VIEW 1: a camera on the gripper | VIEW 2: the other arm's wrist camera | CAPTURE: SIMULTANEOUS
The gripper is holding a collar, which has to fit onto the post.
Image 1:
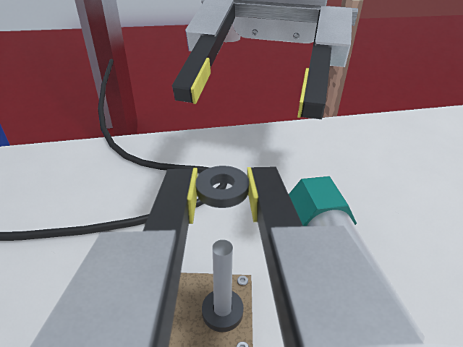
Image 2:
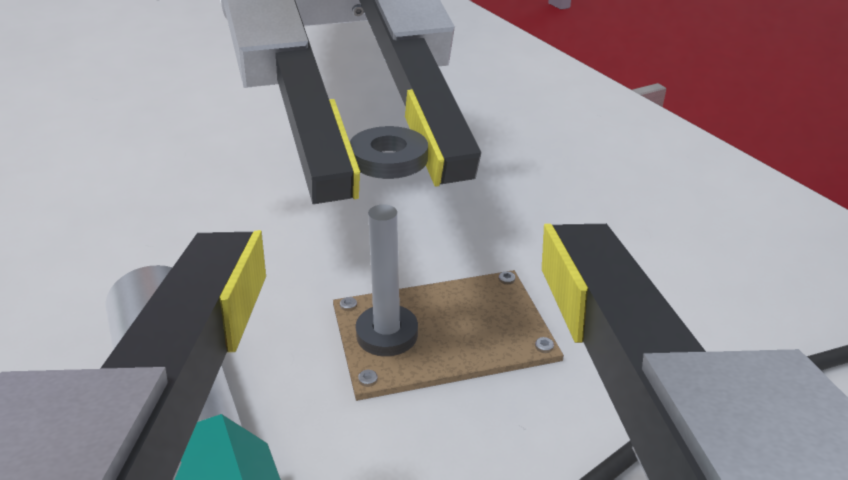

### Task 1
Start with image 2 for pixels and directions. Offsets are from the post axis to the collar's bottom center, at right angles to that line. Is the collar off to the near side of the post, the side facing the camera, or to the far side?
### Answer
near
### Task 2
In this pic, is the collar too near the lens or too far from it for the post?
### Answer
Too near
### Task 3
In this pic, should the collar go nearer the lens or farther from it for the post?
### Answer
Farther
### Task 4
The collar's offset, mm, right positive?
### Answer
2.4 mm
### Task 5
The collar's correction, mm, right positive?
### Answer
-2.4 mm
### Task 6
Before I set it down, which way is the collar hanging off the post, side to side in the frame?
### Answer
Right
